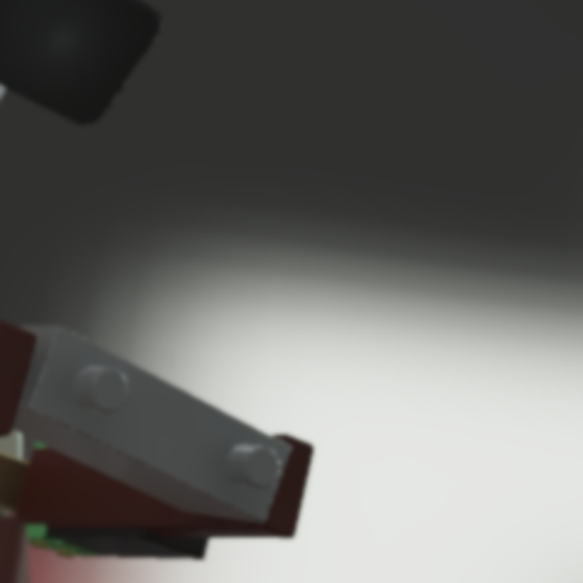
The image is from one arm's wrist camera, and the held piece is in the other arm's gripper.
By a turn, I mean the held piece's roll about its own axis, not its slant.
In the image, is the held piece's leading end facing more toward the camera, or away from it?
Toward

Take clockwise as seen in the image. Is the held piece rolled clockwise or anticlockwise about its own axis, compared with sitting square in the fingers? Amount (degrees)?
5° clockwise

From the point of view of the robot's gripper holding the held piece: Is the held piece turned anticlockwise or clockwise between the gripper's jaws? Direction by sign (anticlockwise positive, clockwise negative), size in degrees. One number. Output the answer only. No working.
5
